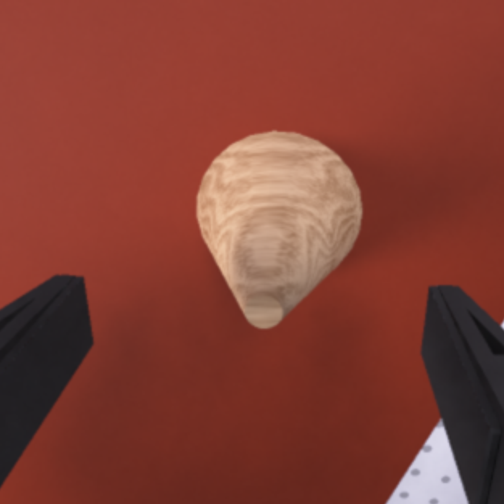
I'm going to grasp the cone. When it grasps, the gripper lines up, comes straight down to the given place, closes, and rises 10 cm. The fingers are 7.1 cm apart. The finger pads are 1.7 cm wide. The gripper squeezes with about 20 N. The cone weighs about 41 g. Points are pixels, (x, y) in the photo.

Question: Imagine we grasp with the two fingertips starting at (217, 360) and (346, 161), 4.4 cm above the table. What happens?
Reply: It's held firmly, and lifts cleanly.
